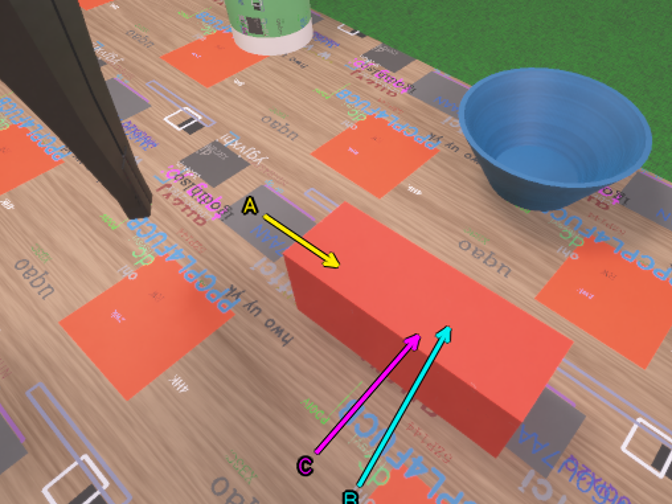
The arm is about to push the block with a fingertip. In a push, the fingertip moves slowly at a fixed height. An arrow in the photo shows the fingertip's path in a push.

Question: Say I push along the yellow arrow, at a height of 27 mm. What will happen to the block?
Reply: It slides along with almost no turn.
